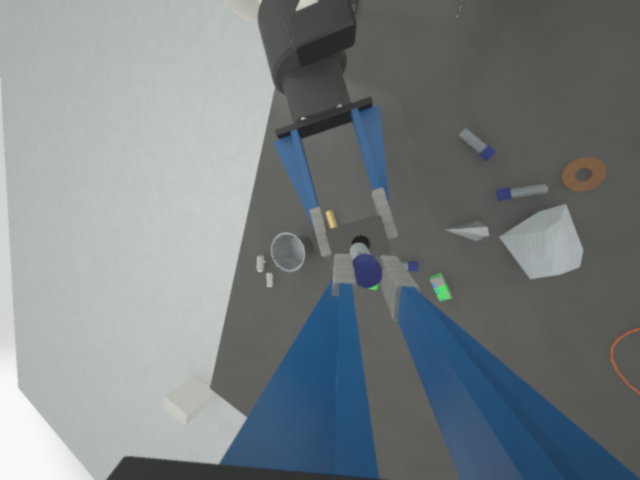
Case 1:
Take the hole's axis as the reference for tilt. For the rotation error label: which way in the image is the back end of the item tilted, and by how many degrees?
Right, 4°
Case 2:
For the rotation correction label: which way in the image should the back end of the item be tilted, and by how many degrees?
Left, 4°
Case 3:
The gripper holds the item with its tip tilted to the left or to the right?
The tip is tilted to the left.
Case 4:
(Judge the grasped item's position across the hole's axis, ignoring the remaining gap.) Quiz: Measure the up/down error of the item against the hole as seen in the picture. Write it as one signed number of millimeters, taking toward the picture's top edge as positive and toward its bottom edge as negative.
-2 mm
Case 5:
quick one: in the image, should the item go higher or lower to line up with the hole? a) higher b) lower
a
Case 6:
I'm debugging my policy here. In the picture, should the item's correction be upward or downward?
Upward
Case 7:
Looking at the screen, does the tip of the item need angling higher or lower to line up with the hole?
Lower
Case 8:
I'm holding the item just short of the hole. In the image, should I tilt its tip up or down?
Down
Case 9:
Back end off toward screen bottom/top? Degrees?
Toward screen bottom, 6°
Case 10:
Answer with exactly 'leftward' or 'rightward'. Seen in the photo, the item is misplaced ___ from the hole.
leftward
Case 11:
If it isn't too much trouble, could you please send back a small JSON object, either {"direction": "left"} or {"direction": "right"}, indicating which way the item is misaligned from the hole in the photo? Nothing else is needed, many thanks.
{"direction": "left"}
